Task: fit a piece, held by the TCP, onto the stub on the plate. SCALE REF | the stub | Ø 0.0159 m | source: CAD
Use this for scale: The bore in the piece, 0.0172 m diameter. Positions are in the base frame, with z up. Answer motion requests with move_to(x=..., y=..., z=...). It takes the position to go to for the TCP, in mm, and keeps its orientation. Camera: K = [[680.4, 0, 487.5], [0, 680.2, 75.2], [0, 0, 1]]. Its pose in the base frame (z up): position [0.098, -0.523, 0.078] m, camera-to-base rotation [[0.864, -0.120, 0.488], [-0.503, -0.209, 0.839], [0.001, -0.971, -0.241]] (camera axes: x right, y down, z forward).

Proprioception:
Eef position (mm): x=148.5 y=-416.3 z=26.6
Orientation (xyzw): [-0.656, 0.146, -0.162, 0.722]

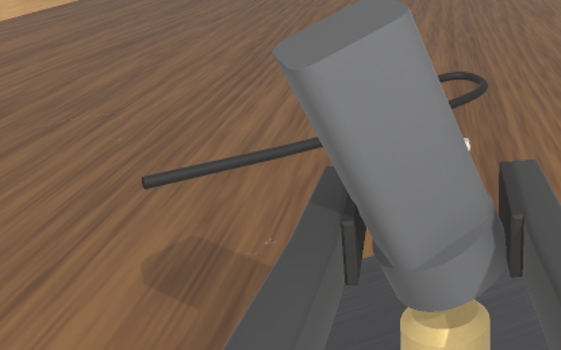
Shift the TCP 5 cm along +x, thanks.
move_to(x=198.5, y=-416.3, z=26.6)
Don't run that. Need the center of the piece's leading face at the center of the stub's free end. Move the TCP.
move_to(x=146.3, y=-417.9, z=18.9)
